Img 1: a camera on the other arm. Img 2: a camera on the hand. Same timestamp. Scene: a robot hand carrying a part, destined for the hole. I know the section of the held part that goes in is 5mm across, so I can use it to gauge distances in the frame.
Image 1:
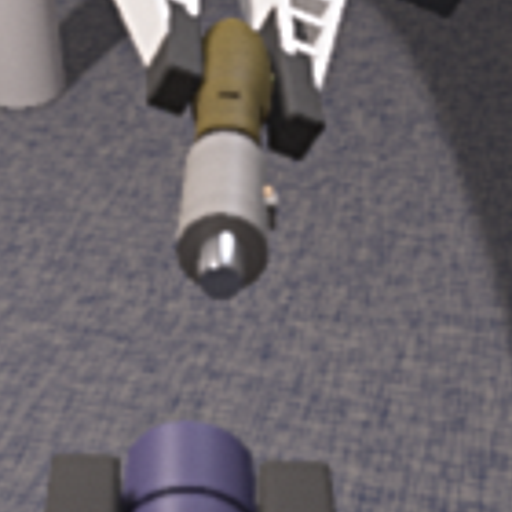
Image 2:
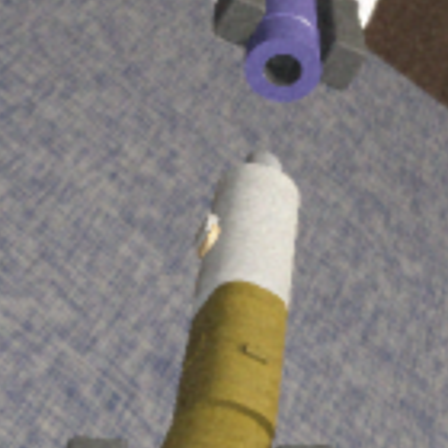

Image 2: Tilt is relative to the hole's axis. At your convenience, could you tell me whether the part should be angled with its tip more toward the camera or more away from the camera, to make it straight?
Away
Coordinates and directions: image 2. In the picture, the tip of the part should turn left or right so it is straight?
left
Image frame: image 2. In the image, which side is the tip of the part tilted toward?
Right
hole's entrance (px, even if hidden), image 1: (189, 468)
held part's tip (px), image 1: (220, 282)
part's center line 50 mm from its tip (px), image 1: (229, 91)
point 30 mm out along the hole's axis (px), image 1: (190, 253)
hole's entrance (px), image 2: (282, 70)
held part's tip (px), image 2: (261, 164)
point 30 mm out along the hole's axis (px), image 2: (286, 193)
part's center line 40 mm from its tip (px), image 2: (221, 430)
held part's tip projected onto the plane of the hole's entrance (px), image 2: (261, 63)
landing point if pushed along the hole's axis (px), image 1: (227, 472)
